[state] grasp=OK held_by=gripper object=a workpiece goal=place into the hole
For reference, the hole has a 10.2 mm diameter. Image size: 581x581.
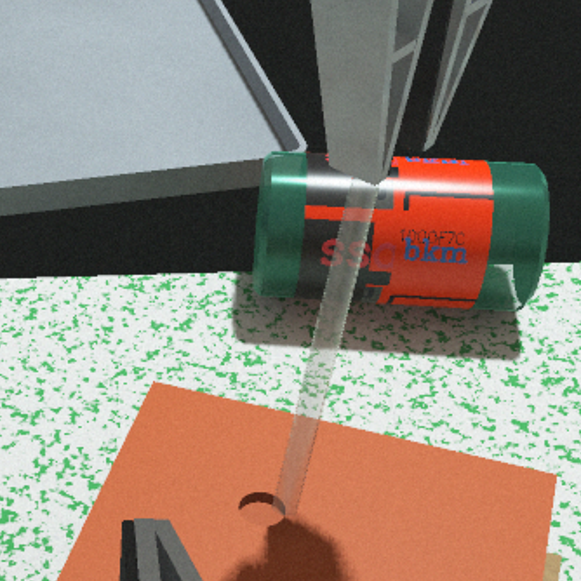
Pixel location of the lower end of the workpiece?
(284, 509)
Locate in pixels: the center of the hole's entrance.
(262, 508)
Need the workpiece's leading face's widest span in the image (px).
26
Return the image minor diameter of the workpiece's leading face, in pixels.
11
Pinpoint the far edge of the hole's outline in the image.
(264, 492)
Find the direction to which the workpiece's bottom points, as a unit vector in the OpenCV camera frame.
[-0.14, 0.90, 0.41]
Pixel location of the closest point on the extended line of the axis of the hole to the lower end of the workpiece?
(263, 497)
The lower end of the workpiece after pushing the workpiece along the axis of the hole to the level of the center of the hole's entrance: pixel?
(282, 520)
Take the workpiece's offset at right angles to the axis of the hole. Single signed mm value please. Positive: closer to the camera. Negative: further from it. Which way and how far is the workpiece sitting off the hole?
2.7
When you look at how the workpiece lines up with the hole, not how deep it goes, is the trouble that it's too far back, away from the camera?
No
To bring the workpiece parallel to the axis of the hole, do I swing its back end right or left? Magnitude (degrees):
5° left
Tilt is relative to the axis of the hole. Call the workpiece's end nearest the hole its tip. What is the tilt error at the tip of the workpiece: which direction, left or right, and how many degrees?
Left, 5°
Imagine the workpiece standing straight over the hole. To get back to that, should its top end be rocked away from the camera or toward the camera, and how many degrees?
Toward the camera, 21 degrees.
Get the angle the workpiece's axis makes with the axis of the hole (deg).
21
